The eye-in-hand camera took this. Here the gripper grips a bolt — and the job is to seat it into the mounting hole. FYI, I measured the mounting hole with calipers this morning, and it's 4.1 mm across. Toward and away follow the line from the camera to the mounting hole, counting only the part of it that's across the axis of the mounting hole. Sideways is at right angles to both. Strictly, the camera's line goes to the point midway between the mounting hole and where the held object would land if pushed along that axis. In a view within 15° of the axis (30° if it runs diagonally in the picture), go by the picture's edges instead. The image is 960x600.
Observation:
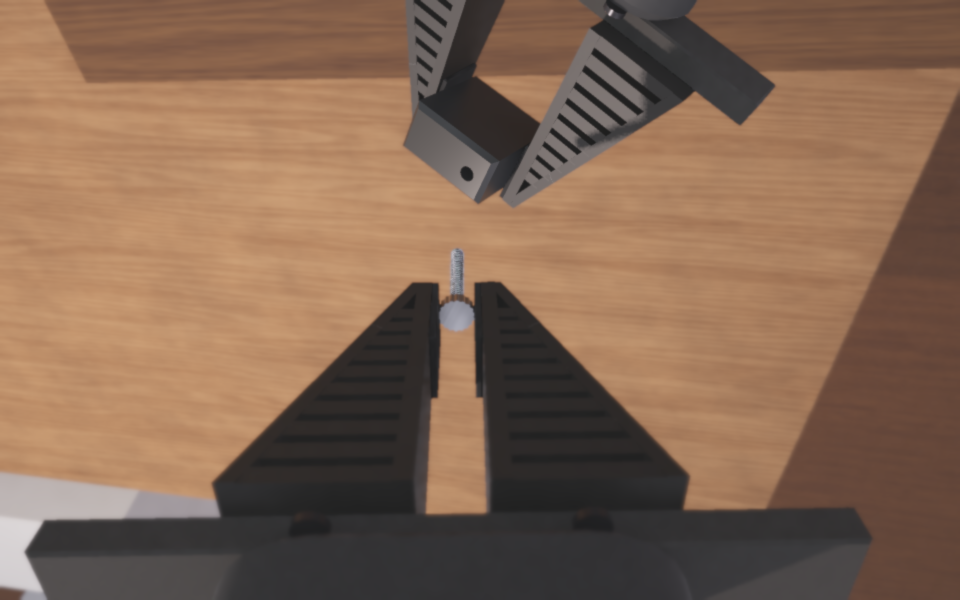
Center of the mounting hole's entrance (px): [466, 173]
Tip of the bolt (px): [457, 253]
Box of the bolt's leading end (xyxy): [451, 247, 463, 258]
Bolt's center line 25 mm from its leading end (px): [456, 311]
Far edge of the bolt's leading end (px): [453, 257]
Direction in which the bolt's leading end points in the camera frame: [-0.02, -0.52, 0.85]
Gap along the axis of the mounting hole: 23.0 mm
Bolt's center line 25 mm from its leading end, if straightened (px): [389, 302]
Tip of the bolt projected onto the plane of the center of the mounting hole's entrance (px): [508, 216]
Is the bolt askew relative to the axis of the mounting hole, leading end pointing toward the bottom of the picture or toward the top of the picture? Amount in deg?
Up, 20.0 deg
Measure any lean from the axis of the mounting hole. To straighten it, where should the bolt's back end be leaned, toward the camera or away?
It should be leaned away from the camera.
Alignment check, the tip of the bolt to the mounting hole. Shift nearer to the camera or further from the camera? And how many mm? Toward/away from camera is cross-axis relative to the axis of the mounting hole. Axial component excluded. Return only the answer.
Further, 3.7 mm
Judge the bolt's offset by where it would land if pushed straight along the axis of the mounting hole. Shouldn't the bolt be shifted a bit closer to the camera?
No
